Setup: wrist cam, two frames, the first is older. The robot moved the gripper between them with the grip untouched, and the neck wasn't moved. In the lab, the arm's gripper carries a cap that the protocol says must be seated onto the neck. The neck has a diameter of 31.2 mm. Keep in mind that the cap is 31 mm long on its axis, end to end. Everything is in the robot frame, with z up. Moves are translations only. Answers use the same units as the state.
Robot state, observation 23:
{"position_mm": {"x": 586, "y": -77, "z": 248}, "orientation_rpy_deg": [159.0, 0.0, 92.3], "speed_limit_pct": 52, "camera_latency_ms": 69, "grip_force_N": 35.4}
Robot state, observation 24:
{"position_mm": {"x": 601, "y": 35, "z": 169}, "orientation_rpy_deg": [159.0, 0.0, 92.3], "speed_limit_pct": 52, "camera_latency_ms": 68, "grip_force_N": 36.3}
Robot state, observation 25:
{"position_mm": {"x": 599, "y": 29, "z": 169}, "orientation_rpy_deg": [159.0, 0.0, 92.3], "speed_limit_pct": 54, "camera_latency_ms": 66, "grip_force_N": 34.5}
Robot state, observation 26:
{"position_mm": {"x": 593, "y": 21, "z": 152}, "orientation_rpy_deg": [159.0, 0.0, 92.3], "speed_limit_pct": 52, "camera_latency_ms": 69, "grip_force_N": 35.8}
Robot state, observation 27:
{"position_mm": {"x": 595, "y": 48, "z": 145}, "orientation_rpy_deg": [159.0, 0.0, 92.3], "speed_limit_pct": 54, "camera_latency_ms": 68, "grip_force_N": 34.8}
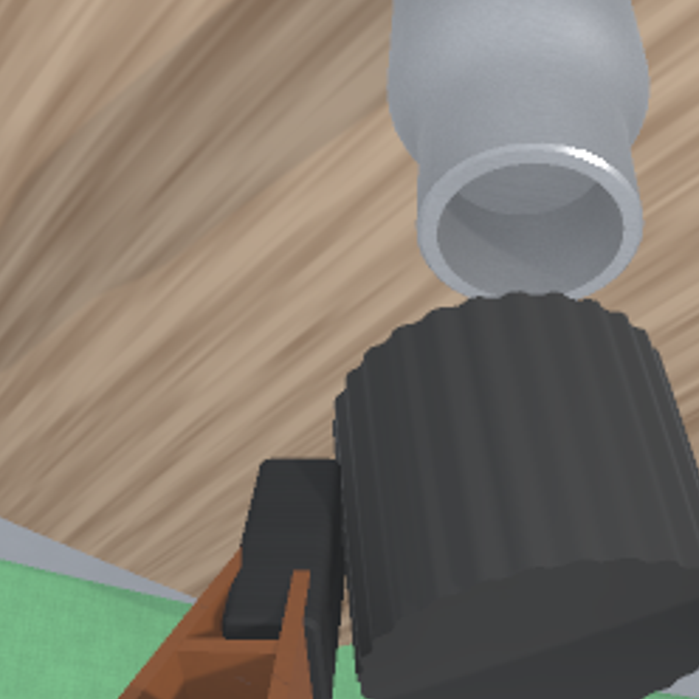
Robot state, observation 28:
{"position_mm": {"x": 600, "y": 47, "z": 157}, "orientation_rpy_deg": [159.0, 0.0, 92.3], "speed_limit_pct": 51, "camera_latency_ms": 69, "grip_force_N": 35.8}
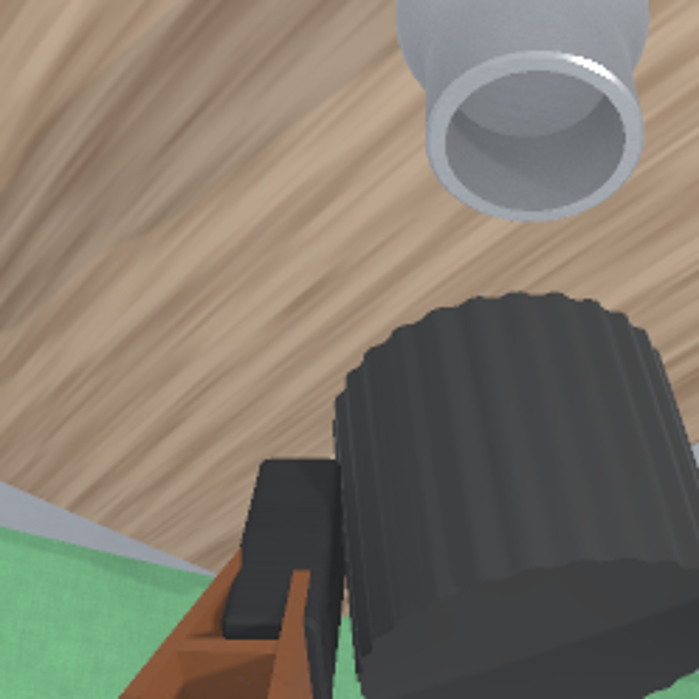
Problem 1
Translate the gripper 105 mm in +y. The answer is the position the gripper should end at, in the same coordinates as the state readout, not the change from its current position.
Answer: {"x": 600, "y": 152, "z": 157}

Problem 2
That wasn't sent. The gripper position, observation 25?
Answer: {"x": 599, "y": 29, "z": 169}
